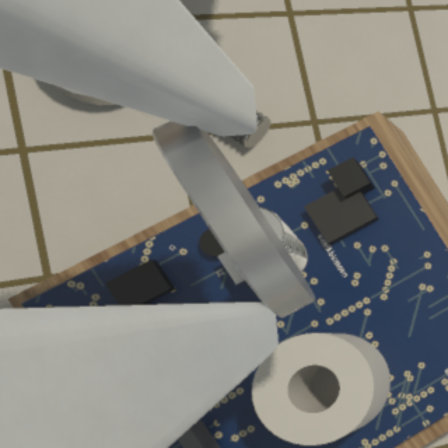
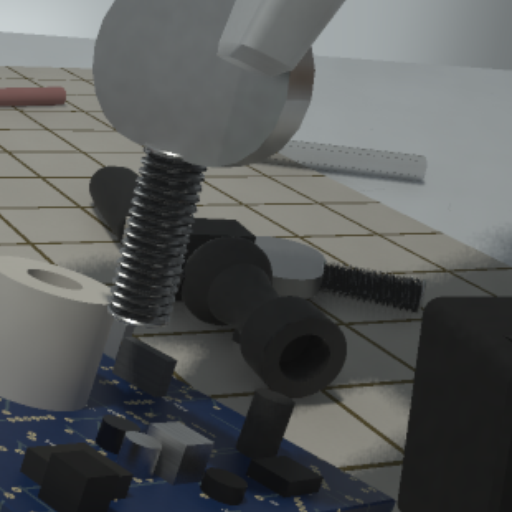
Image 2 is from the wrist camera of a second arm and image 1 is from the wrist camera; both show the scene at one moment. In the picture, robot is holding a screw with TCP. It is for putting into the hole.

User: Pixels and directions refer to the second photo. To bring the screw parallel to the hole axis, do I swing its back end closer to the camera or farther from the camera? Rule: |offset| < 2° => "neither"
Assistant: farther
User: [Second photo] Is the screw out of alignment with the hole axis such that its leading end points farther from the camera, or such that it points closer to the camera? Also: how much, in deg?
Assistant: 6.2° farther
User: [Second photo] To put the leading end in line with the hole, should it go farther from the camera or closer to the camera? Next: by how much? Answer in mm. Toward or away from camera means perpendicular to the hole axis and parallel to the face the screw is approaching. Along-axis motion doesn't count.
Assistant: 19 mm farther
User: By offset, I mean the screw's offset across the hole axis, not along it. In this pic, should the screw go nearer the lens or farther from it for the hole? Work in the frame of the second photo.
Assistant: Farther
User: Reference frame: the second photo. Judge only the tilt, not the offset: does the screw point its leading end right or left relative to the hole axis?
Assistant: right
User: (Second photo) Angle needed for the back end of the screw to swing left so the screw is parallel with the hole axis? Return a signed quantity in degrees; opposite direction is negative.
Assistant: -4.5
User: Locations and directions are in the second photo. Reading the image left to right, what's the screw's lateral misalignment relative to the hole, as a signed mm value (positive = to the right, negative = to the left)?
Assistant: +12 mm
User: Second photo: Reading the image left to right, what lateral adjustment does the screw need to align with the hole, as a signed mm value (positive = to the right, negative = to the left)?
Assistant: -12 mm
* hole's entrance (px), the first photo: (313, 389)
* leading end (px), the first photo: (282, 258)
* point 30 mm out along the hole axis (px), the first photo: (252, 403)
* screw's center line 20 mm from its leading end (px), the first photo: (255, 234)
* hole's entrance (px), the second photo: (54, 279)
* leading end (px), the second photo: (137, 316)
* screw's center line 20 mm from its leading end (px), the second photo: (174, 160)
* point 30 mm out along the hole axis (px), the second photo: (117, 73)
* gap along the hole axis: 3 mm
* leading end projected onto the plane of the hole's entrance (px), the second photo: (130, 338)
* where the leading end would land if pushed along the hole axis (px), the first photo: (287, 259)
